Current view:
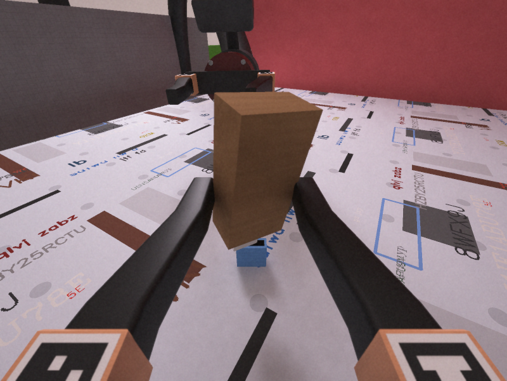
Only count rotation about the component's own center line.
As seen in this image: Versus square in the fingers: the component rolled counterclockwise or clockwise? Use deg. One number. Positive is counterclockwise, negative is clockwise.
+30
